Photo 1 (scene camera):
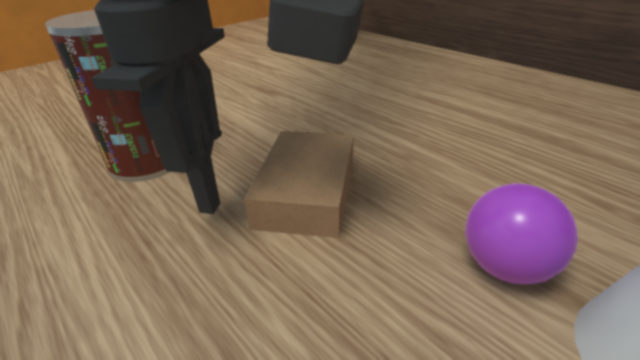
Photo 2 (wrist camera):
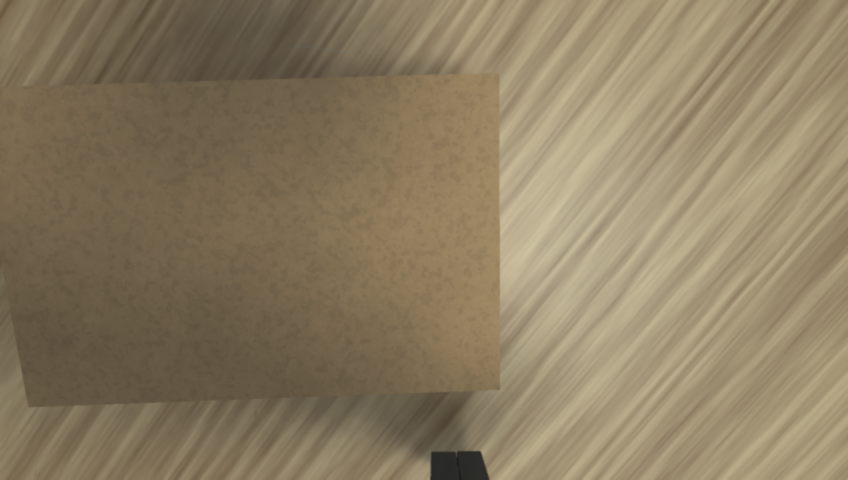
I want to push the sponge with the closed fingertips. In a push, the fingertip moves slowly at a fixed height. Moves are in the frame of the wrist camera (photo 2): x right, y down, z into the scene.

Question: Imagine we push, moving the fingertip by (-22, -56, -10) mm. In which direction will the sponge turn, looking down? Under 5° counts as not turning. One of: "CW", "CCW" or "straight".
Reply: CCW
